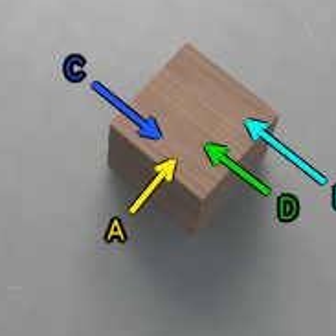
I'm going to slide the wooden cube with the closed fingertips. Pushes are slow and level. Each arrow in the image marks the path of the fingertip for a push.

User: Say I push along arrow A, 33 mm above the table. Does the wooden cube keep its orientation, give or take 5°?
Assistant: Yes
